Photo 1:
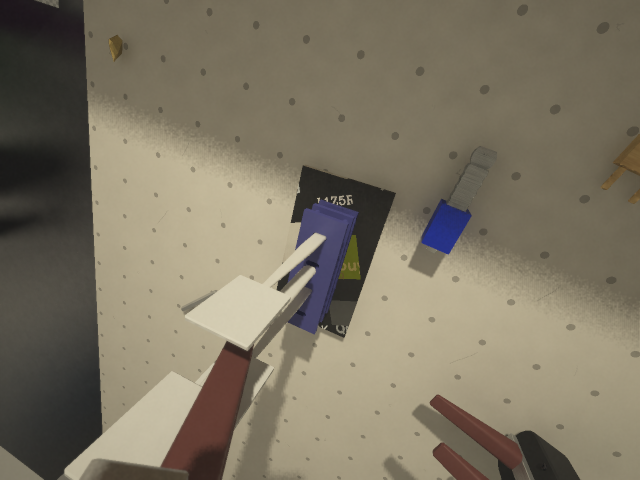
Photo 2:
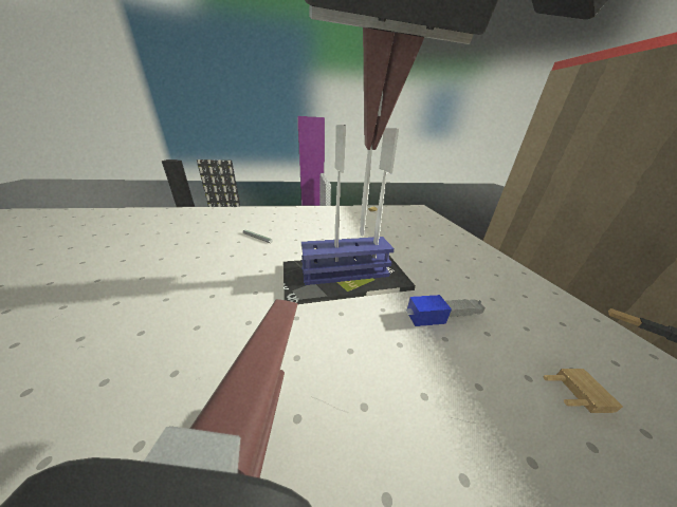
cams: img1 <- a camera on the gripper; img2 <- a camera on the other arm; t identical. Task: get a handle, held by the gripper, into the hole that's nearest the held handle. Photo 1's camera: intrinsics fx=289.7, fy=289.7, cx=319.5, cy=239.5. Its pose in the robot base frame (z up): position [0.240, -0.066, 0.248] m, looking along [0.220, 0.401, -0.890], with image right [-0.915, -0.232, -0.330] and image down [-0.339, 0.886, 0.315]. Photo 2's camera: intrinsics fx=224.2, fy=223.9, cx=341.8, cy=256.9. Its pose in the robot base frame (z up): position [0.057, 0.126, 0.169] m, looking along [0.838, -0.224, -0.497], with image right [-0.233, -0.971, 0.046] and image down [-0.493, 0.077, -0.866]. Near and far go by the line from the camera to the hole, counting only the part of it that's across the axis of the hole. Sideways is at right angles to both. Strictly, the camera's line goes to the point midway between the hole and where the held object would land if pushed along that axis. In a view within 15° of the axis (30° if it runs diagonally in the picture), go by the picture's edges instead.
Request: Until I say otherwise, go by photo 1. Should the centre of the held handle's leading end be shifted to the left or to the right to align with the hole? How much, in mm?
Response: left, 1.1 mm
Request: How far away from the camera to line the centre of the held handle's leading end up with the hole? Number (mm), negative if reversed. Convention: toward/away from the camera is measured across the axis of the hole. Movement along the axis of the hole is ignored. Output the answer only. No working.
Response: 5.3
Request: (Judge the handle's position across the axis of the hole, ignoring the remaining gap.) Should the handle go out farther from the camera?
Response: Yes
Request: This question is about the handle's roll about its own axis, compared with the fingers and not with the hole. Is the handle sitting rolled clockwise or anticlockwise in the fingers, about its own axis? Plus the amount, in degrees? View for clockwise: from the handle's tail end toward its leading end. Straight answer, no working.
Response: 0°
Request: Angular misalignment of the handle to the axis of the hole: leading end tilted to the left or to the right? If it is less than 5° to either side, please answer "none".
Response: none
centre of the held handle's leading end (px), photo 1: (311, 267)
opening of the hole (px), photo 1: (312, 264)
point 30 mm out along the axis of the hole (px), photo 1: (297, 280)
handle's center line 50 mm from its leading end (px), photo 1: (282, 300)
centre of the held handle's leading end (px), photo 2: (361, 235)
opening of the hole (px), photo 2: (356, 244)
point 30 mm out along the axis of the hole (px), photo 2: (358, 221)
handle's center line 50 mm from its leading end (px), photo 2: (365, 192)
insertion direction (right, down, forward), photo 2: [-0.05, 0.87, 0.50]
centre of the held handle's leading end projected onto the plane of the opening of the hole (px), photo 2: (360, 245)
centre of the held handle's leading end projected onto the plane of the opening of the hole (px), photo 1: (317, 261)
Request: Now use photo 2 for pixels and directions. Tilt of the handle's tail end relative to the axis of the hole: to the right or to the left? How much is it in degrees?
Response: 0°
